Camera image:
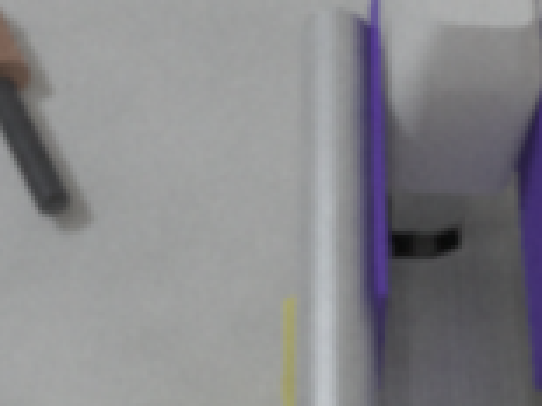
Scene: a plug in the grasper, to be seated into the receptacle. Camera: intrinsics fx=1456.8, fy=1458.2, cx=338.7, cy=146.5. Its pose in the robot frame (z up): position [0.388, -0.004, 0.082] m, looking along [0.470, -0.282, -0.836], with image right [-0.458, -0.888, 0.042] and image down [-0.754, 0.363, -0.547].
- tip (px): (424, 201)
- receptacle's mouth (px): (423, 224)
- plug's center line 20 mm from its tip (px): (452, 86)
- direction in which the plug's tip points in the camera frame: [-0.09, 0.58, 0.81]
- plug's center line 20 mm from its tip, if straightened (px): (443, 92)
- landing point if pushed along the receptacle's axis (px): (423, 208)
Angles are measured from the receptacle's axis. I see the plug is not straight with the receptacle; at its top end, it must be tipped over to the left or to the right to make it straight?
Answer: It must be tipped to the left.
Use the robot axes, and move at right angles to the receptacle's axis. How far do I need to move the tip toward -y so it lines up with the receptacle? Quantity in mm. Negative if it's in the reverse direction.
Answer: -1.0
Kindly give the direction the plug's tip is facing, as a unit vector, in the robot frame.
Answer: [-0.02, 0.06, -1.00]
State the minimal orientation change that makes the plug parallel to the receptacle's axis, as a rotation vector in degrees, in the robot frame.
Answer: [-3, -1, 0]
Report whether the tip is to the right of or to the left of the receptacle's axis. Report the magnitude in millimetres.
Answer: 0.4 mm left
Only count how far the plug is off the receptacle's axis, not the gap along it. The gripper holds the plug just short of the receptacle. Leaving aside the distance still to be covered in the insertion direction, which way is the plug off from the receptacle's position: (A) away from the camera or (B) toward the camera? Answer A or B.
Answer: A
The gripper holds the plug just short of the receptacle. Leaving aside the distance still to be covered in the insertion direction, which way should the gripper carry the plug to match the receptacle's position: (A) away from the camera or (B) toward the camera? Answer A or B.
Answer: B
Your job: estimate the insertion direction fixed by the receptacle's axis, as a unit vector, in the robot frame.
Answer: [0.00, 0.00, -1.00]
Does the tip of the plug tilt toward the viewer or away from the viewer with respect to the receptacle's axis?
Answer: toward
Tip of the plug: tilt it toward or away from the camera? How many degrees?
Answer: Away, 3°
